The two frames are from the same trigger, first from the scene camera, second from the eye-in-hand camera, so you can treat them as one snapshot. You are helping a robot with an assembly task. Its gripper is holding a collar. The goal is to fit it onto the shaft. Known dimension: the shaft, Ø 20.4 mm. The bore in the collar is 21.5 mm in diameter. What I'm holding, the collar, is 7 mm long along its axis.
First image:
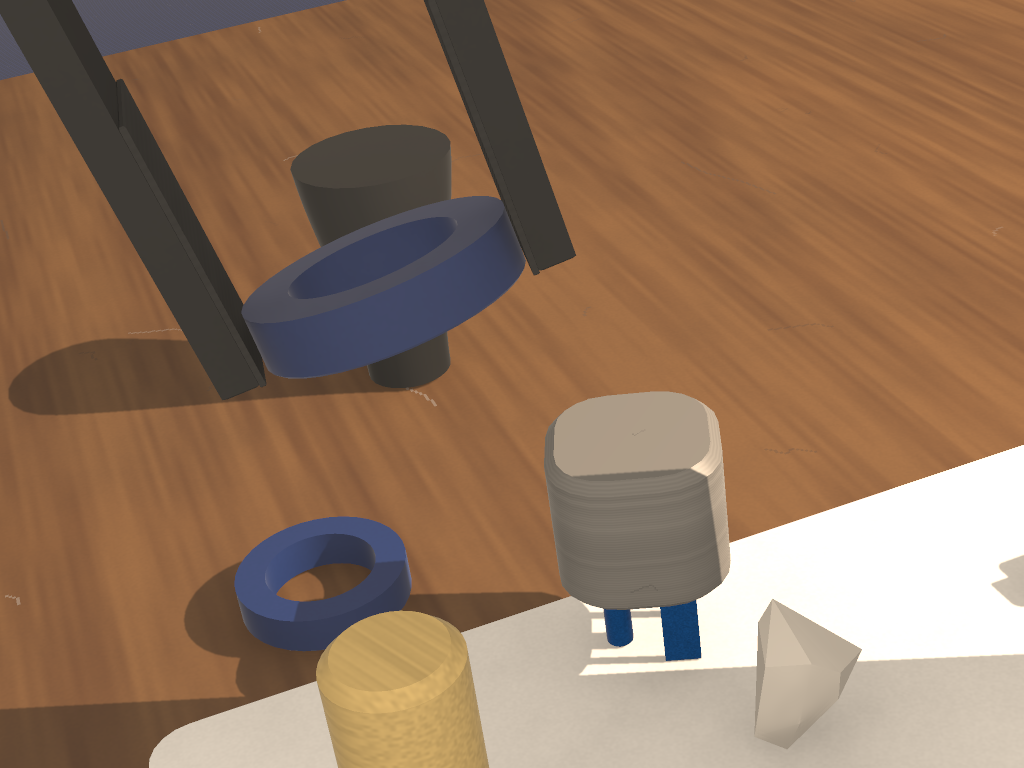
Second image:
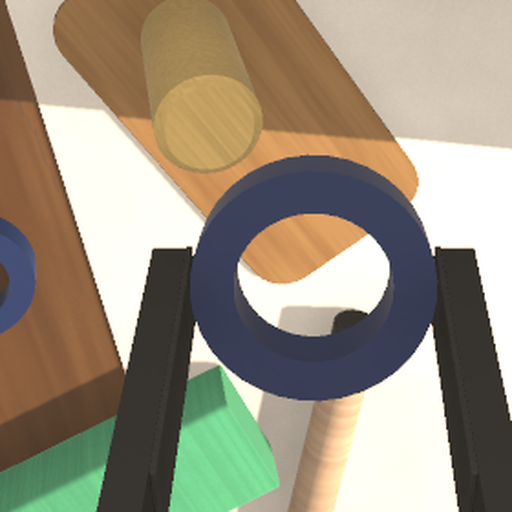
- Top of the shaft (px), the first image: (389, 649)
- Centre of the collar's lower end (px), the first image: (396, 311)
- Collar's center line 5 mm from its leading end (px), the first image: (379, 273)
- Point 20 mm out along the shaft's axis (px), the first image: (362, 526)
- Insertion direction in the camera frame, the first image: [0.13, 0.86, 0.49]
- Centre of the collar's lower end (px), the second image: (313, 266)
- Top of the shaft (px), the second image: (210, 129)
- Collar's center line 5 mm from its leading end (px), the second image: (313, 282)
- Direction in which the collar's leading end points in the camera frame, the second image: [0.00, -0.22, 0.98]
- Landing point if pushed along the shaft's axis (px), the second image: (258, 119)
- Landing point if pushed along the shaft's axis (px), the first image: (455, 629)

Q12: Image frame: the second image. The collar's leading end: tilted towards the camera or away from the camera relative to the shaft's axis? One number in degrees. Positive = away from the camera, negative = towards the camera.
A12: 13

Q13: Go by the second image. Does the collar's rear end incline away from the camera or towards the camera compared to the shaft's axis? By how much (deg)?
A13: 13° towards

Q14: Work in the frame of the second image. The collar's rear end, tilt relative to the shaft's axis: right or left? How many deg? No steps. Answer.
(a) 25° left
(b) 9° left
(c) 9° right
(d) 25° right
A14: b

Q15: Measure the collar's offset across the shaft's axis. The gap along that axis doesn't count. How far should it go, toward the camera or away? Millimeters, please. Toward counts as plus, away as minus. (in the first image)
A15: +1 mm

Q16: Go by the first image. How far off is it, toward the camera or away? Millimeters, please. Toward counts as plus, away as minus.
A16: -1 mm

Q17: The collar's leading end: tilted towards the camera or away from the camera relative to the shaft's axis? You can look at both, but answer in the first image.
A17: Towards

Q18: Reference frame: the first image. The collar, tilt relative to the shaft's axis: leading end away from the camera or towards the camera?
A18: Towards
